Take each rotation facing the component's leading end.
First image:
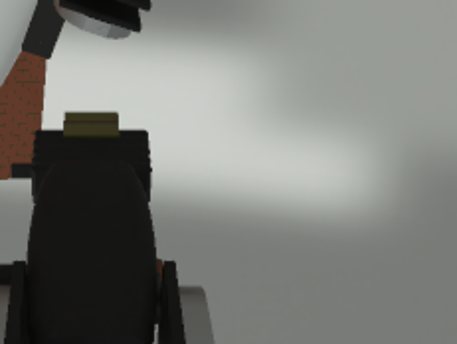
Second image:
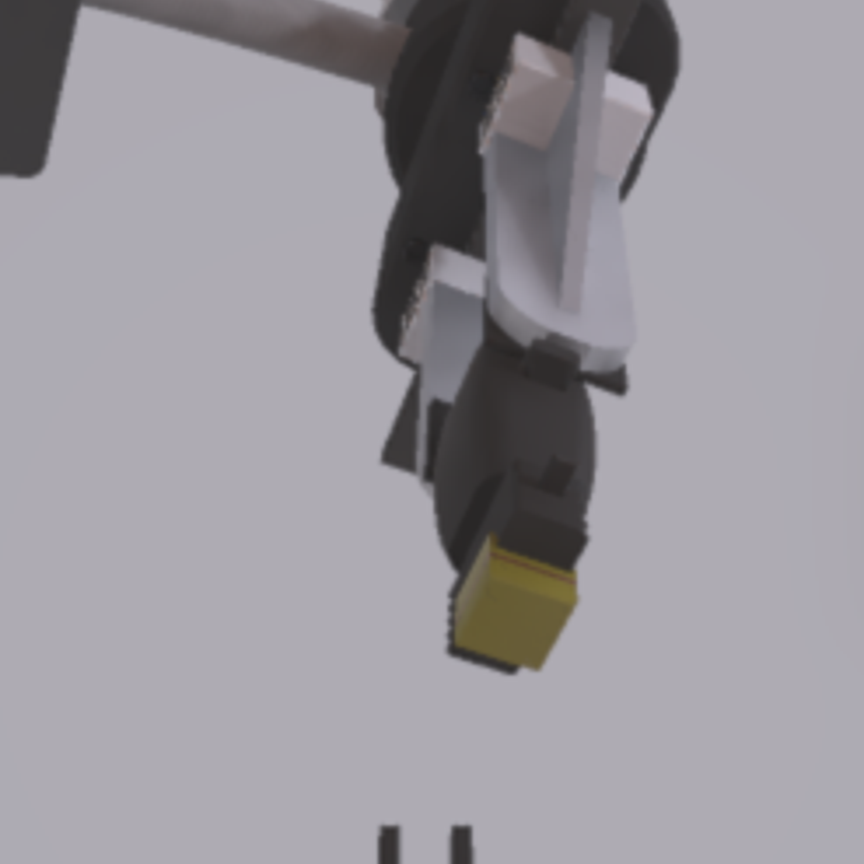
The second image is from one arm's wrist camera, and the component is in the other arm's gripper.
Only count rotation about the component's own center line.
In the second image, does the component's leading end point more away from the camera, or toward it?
toward
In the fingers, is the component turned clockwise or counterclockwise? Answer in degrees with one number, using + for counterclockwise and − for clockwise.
0
